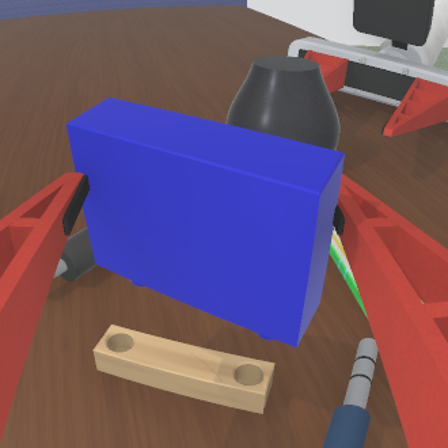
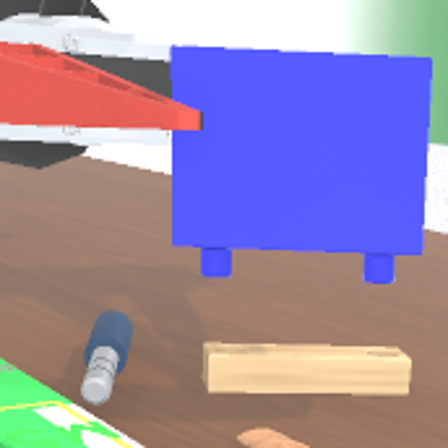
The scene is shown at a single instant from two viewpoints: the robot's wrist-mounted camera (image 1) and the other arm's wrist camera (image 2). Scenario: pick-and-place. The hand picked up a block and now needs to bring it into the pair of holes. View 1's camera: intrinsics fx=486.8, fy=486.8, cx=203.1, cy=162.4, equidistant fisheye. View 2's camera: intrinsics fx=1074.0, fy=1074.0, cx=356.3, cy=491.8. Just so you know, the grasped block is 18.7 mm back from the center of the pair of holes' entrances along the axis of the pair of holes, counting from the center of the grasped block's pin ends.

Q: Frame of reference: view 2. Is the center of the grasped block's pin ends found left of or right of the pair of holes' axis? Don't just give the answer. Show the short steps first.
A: Bottom at (297, 279), pair of holes at (308, 350)
Gap along the axis ≈ 18.7 mm
Pushed straight in, it lands at (292, 355)
Its miss has a component of 15.2 px left
Scale that way ≈ 3.99 px/mm
Offset = 15.2 / 3.99 = 3.8 mm
So: left
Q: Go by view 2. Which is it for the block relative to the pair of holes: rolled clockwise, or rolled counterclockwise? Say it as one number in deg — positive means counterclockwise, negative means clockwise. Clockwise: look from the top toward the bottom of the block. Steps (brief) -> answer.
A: Across its bottom, its midline runs from (200, 276) to (393, 283)
Matched to the pair of holes, that would run from (200, 277) to (389, 282)
So it's rolled about 12° clockwise
So: -12
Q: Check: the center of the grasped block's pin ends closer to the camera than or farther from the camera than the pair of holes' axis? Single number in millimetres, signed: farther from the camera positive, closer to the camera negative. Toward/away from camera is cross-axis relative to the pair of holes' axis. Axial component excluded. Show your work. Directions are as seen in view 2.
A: View 2: bottom at (297, 279), pair of holes at (308, 350)
View 1: bottom at (203, 303), pair of holes at (182, 357)
Let g be the gap along the axis, d the offset away from view 2's camera, and s the offset to the right in view 2
s ≈ -3.8 mm
In view 2 it looks 16.8 mm out along the axis: 0.97 g + 0.24 d = 16.8
In view 1 it looks 14.4 mm out along the axis: 0.67 g - 0.61 d + 0.41 s = 14.4
Solving: g = 18.7 mm, d = -5.6 mm
So: -5.6
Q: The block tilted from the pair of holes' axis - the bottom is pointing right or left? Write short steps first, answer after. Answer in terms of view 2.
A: Bottom at (297, 279)
50 mm back along its center line: (302, 59)
If it were straight, that would be at (311, 57)
The difference has a component of 8.8 px left
At about 4.4 px/mm, that's 8.8 / 4.4 = 2.0 mm
Its top leans asin(2.0 / 50) = 2° that way, so its bottom points right
So: right
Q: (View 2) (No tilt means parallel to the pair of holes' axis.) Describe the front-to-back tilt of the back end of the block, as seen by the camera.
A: Leaning away from the camera
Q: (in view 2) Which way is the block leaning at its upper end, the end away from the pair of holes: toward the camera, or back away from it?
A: Back away from it
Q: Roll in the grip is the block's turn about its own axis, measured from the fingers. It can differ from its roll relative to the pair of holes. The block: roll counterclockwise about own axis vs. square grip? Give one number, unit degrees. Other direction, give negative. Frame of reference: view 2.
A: -30
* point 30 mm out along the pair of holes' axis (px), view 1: (178, 276)
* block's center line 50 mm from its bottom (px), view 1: (195, 138)
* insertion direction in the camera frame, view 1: [0.00, 0.91, 0.42]
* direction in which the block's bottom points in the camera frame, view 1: [0.03, 0.85, 0.53]
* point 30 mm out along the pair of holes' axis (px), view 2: (316, 230)
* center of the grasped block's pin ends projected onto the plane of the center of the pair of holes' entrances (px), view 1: (203, 350)
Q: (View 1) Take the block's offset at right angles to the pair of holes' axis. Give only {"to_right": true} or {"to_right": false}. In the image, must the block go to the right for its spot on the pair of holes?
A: {"to_right": false}
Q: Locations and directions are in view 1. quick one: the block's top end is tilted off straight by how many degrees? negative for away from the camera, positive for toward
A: +7°
